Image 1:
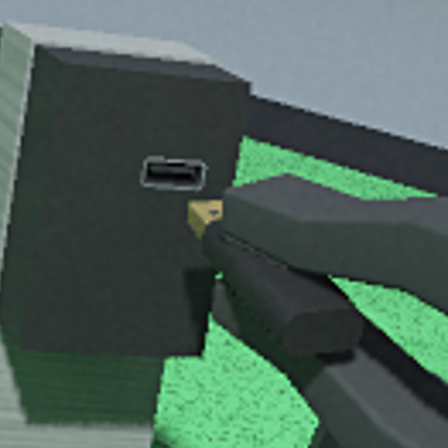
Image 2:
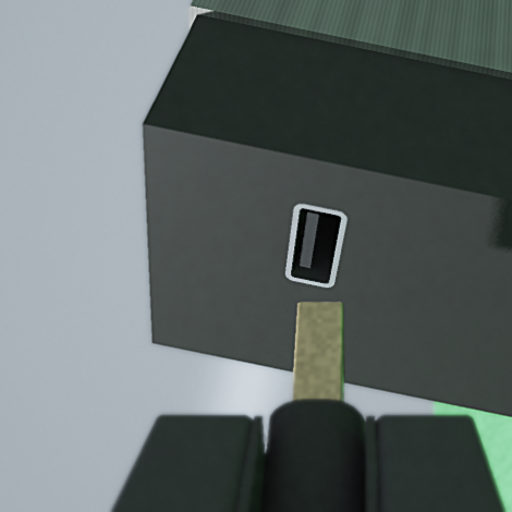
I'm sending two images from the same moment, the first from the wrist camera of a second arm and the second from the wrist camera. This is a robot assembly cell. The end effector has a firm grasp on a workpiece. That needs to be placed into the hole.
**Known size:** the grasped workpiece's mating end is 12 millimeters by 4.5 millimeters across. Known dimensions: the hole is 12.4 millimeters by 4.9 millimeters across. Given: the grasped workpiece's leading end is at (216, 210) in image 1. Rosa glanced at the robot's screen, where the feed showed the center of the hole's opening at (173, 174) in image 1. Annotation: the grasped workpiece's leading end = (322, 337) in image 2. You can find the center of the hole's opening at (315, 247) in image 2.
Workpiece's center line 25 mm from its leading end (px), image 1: (264, 265)
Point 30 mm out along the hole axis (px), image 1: (229, 213)
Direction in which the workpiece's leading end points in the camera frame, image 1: [-0.32, -0.36, 0.88]
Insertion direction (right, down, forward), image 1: [-0.33, -0.23, 0.92]
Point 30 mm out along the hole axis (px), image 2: (258, 477)
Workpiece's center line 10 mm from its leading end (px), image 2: (319, 422)
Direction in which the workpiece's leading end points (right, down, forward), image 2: [0.00, -0.71, 0.70]
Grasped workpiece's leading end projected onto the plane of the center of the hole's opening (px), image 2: (345, 231)
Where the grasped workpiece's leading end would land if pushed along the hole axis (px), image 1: (188, 190)
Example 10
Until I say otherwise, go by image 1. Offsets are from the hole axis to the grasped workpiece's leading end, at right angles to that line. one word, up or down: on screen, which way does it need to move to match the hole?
up
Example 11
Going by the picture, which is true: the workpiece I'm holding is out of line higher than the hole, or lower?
lower
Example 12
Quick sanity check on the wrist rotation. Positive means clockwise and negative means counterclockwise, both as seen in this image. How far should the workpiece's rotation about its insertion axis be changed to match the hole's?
8°
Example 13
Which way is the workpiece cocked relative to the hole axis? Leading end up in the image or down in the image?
Up
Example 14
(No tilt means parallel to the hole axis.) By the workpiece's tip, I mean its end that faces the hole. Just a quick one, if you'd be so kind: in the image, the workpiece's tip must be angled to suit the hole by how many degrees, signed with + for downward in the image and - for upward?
+8°
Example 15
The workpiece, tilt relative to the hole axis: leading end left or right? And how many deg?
0°
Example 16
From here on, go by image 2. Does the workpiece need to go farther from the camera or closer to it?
Farther from the camera, by 3.9 mm.
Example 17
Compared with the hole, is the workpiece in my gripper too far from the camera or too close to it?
It's too close to the camera.
